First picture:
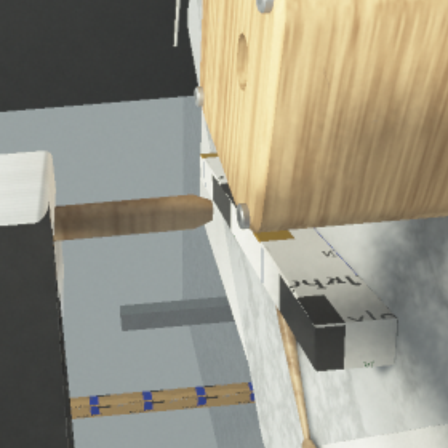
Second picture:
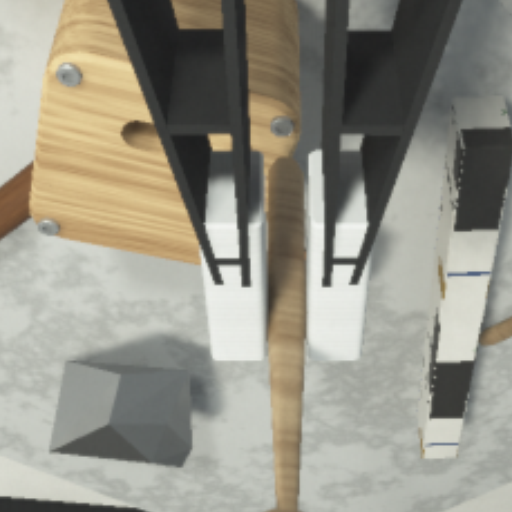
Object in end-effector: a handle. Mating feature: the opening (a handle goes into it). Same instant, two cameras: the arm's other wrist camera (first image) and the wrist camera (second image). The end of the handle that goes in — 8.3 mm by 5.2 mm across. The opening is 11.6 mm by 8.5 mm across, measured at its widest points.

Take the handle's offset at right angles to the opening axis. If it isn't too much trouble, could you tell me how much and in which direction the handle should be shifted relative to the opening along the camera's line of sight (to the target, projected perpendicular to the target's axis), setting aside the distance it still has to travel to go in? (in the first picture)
12.8 mm toward the camera
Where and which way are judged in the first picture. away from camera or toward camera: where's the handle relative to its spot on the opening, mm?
away from camera, 12.8 mm
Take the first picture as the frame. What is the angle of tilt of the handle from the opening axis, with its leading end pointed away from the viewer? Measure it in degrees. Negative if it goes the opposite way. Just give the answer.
0
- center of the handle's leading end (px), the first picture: [211, 210]
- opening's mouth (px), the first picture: [242, 62]
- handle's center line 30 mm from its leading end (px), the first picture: [74, 222]
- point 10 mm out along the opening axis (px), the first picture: [191, 66]
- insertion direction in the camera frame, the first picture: [1.00, -0.08, 0.01]
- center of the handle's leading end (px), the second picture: [285, 162]
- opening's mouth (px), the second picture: [146, 136]
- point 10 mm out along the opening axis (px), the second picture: [142, 165]
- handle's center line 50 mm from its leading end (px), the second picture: [286, 330]
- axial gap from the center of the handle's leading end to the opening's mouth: 6.1 mm
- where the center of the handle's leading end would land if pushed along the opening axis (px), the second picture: [285, 145]
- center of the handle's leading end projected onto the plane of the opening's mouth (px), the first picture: [239, 207]
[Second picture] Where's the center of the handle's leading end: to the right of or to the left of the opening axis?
right
